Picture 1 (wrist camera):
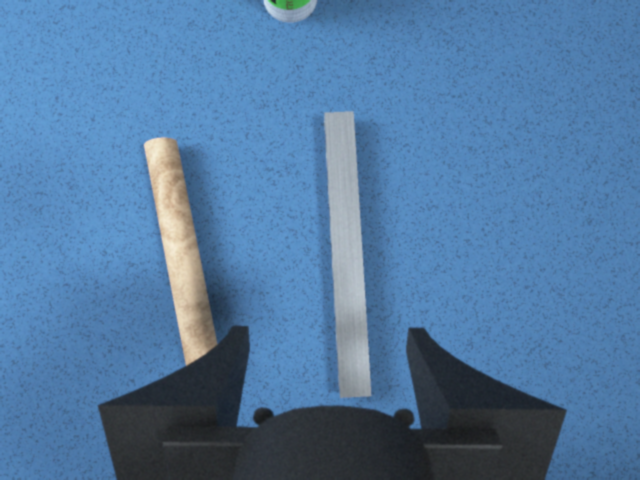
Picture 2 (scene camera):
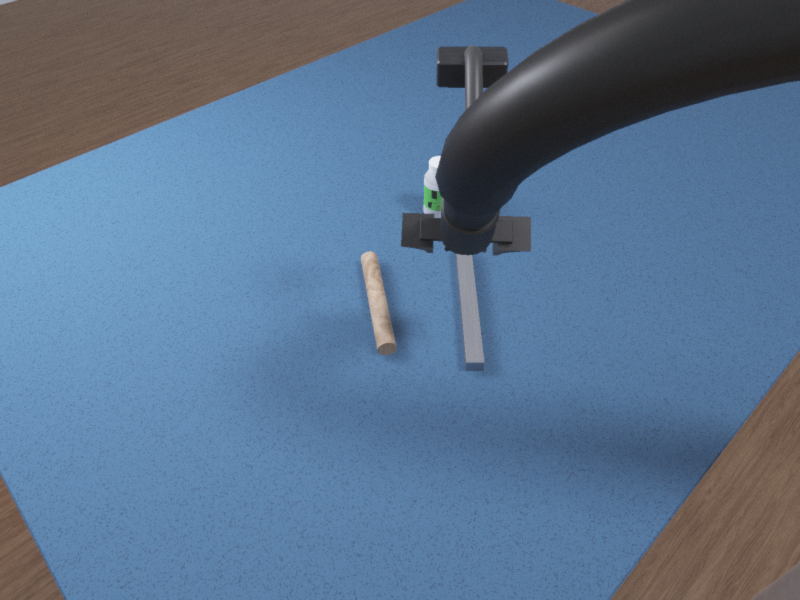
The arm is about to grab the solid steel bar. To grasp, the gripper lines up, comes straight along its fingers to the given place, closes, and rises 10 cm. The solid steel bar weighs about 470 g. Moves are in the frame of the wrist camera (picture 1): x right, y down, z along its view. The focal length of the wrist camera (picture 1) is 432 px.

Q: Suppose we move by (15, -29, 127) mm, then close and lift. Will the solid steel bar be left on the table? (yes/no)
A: no

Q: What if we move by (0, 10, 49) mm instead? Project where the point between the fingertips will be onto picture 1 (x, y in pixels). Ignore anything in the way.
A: (326, 336)

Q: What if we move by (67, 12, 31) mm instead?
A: (475, 348)

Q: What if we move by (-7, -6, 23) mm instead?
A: (311, 312)

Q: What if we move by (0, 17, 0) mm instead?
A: (328, 381)
